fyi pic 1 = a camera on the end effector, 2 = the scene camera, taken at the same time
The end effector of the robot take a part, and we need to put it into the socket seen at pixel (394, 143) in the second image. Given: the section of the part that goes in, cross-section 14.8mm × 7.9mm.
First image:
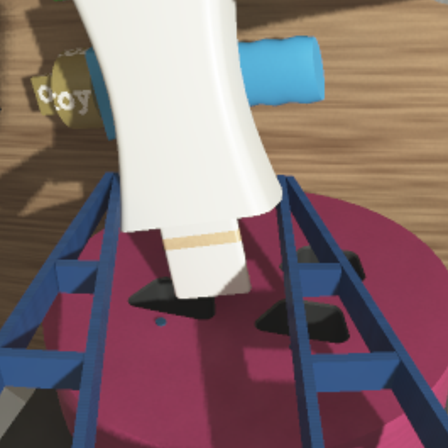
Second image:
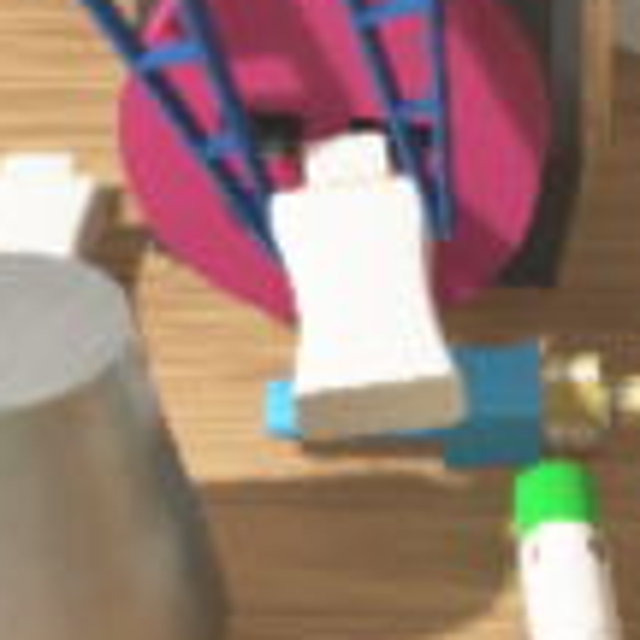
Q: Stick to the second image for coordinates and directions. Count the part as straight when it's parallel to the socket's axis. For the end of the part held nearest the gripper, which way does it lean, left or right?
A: right

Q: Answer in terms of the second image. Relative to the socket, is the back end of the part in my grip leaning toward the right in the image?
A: Yes

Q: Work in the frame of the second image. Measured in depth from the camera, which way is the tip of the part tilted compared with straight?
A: Toward the camera

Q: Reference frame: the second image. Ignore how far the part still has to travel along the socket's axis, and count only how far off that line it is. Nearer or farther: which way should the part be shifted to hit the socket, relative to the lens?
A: Nearer

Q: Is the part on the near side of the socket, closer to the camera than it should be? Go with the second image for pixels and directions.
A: No

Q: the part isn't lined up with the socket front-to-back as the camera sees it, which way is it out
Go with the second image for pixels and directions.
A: back, away from the camera

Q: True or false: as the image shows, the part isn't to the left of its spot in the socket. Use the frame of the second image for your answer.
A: False

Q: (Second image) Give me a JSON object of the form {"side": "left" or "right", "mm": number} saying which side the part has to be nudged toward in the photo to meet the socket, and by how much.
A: {"side": "right", "mm": 8.0}

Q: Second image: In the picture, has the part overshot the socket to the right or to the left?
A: It has overshot to the left.
